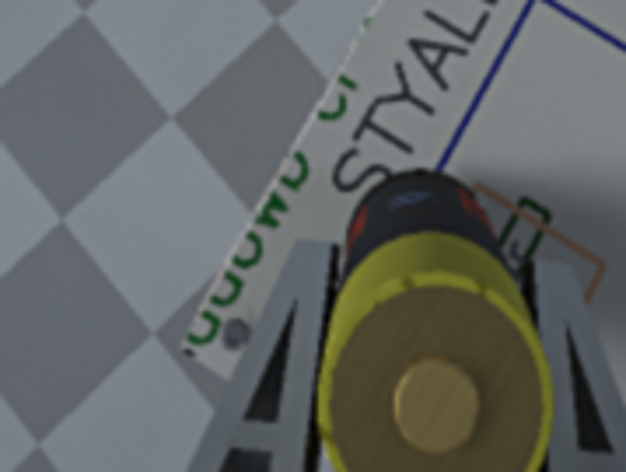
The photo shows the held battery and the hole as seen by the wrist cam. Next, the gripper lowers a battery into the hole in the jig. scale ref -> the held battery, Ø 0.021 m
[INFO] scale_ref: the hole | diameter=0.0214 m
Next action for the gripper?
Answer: It's lined up and straight, so push it straight in.
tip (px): [421, 253]
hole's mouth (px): [419, 248]
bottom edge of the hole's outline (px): [419, 330]
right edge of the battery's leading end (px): [496, 252]
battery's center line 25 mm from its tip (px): [425, 291]
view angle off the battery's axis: 10°
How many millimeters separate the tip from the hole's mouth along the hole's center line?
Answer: Can't tell exactly when looking along the axis: roughly 0 to 19 mm. A side view would help.
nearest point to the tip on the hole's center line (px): [420, 253]
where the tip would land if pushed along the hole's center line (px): [420, 248]
